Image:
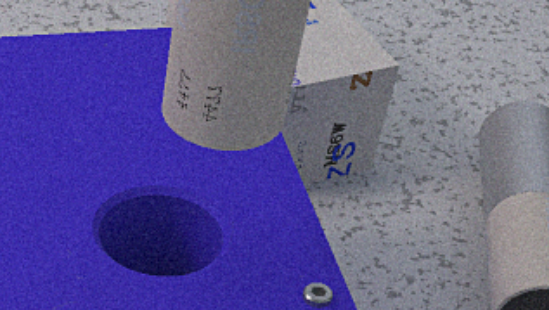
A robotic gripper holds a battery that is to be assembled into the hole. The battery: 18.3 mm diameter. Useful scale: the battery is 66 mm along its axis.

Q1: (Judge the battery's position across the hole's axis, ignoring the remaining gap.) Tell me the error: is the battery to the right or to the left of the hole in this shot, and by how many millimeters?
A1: To the right, 7 millimeters
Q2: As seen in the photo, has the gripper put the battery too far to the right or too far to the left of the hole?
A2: It has put it too far to the right.
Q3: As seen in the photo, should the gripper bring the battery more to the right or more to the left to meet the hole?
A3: It should bring it more to the left.
